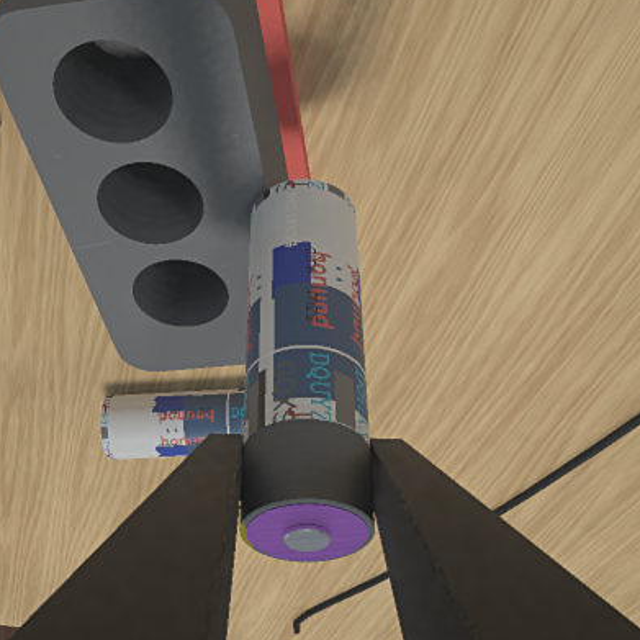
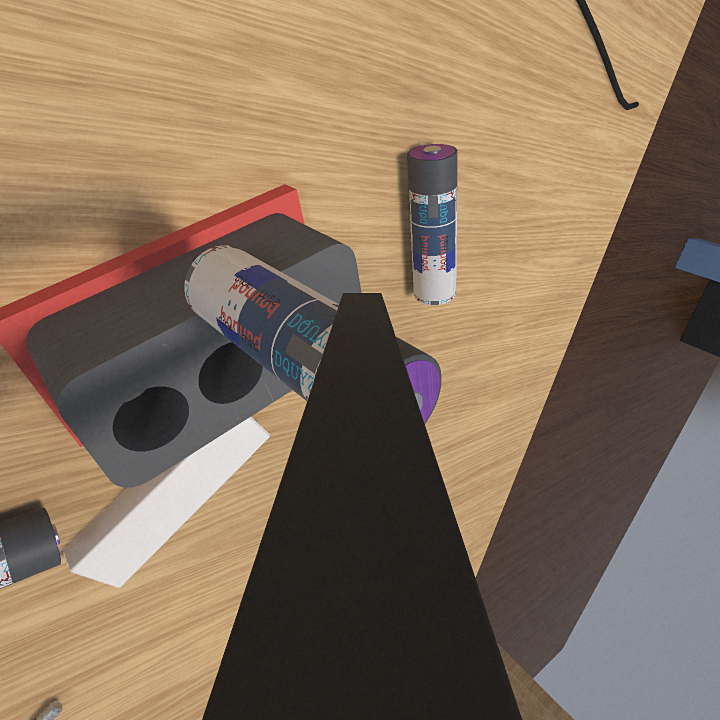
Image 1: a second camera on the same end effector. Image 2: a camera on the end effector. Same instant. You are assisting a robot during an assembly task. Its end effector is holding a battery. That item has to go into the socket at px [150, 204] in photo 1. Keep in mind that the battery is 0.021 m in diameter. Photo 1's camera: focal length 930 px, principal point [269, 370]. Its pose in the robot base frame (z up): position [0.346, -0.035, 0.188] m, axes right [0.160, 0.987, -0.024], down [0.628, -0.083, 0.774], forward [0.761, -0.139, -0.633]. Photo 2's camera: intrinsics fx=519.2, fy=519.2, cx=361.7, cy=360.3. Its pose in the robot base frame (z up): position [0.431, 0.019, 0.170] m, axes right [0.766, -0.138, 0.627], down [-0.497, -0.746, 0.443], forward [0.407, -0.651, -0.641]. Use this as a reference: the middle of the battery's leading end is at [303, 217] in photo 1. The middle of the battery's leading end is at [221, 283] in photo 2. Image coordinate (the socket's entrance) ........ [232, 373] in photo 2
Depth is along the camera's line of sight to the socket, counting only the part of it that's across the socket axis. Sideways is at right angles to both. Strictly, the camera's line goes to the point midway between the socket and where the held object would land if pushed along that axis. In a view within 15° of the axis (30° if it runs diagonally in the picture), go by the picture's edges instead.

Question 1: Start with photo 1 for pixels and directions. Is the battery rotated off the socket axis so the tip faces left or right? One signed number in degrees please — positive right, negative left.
-1
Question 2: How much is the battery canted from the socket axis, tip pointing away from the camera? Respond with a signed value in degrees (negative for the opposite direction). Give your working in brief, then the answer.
If it were straight, the battery would be seen about 41° from end-on
It's seen about 44° from end-on
Its back end leans 44 - 41 = 3° farther from the camera, so its tip points closer to the camera
=> -3
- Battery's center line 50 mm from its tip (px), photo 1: [305, 426]
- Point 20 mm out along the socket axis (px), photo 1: [139, 275]
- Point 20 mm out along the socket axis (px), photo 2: [265, 405]
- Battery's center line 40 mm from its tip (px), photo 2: [308, 342]
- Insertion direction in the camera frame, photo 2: [-0.63, -0.44, 0.64]
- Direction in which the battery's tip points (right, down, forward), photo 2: [-0.66, -0.42, 0.63]
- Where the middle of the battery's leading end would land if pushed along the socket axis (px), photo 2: [218, 280]
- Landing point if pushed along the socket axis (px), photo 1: [303, 211]
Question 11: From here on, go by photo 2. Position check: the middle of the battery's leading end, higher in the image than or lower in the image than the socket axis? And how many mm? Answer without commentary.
Higher, 17.1 mm
